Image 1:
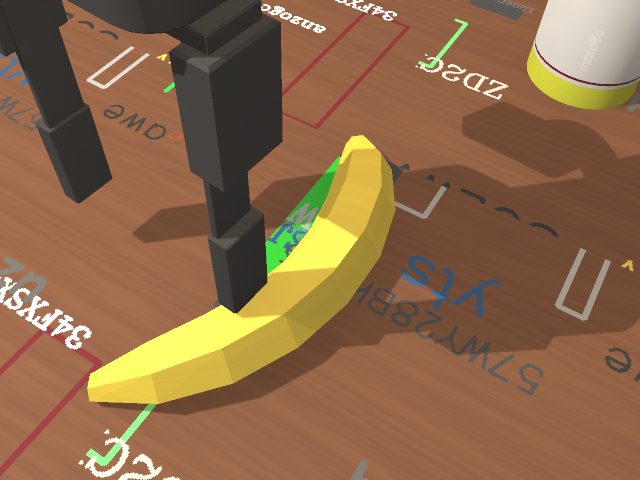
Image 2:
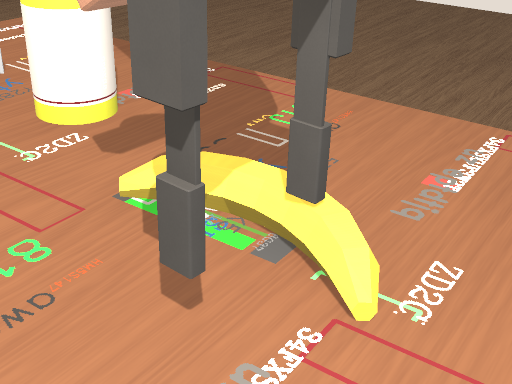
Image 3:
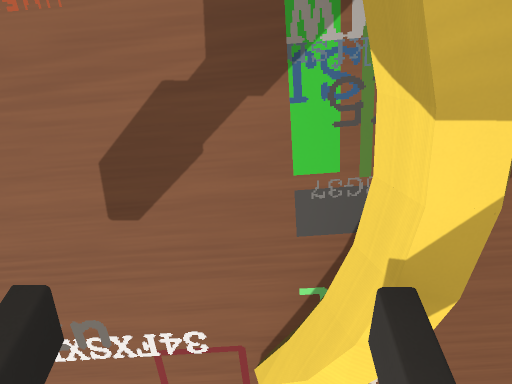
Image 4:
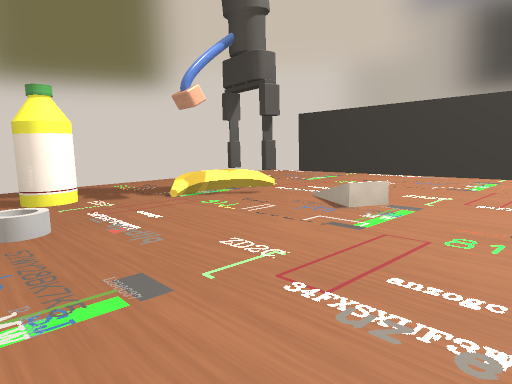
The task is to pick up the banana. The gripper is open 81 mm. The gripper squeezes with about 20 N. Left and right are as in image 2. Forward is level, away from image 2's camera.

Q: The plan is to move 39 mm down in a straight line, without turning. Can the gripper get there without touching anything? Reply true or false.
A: false
